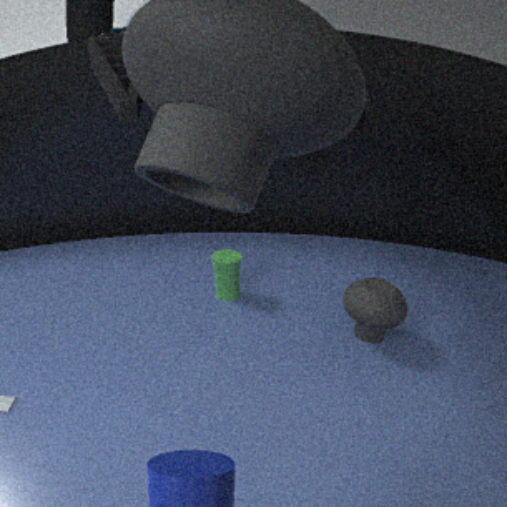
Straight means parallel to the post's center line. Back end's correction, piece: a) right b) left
b

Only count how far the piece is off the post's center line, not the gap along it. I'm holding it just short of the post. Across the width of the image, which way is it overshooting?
To the right.

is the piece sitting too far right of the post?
yes
